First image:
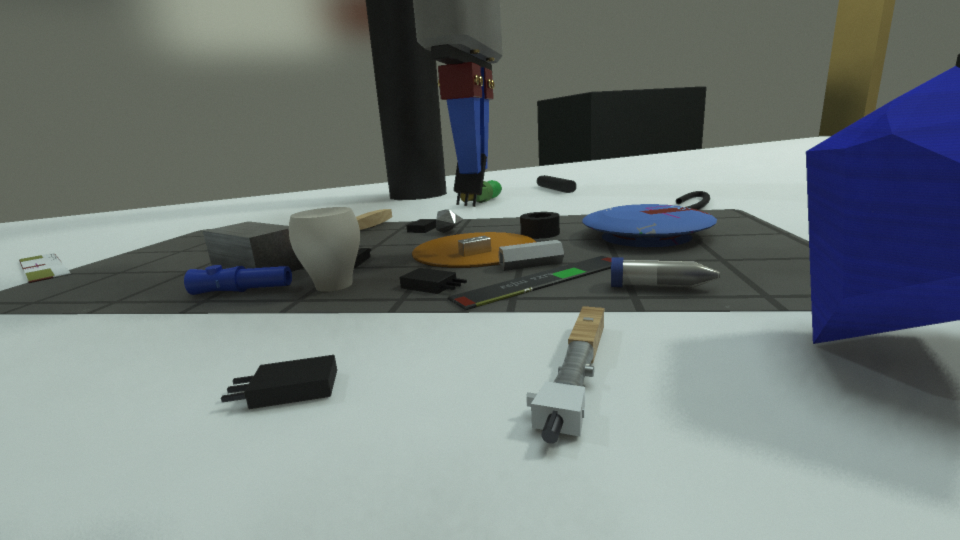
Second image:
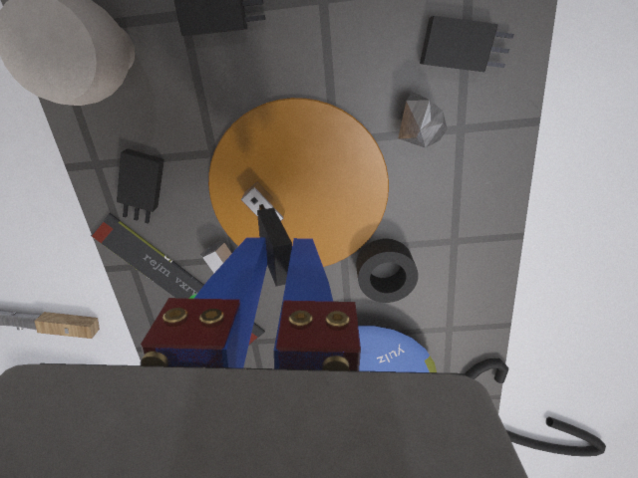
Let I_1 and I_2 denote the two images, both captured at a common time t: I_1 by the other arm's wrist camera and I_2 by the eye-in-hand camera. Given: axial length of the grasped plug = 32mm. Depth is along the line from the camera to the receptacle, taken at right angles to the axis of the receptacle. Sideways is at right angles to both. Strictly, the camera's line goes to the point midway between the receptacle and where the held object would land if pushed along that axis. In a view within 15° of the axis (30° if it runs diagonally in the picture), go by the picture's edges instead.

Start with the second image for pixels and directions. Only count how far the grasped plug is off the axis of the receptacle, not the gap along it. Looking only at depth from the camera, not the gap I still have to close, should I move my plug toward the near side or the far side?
Toward the far side.
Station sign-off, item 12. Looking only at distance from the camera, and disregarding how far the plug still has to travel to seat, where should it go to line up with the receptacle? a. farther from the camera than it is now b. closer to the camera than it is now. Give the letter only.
a
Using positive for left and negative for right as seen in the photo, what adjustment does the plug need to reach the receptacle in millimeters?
+1.1 mm
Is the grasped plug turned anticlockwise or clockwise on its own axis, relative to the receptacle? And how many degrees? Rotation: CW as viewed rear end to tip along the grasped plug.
clockwise, 39°
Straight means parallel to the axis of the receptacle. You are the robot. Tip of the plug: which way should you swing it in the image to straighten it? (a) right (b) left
a
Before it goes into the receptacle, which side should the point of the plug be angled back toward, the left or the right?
It should be angled back toward the right.
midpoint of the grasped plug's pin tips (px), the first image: [465, 205]
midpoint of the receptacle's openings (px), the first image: [474, 239]
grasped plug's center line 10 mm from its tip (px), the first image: [467, 189]
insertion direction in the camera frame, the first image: [0.07, 0.95, 0.30]
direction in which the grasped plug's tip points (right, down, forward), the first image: [-0.14, 0.99, -0.01]
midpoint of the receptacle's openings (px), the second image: [262, 209]
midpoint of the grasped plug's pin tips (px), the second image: [262, 217]
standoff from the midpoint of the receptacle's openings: 20.0 mm
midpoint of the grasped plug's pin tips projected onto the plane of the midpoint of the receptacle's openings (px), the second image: [268, 199]
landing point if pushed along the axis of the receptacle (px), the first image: [468, 237]
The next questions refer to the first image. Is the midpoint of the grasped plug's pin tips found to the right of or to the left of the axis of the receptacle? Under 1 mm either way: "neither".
left
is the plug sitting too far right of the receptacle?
no
